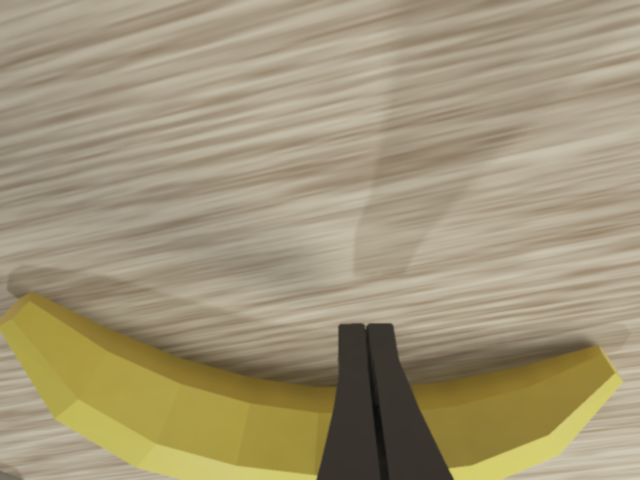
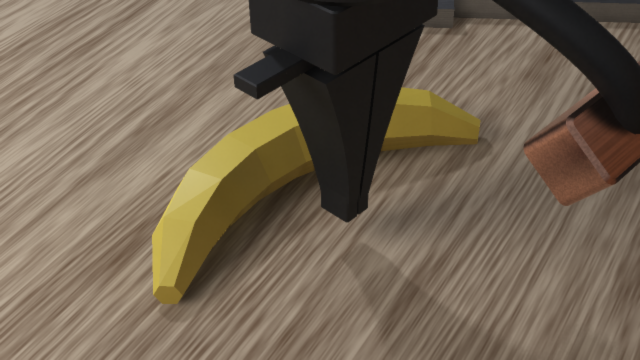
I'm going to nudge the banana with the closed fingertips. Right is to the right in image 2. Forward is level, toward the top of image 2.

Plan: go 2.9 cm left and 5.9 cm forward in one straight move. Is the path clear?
No.
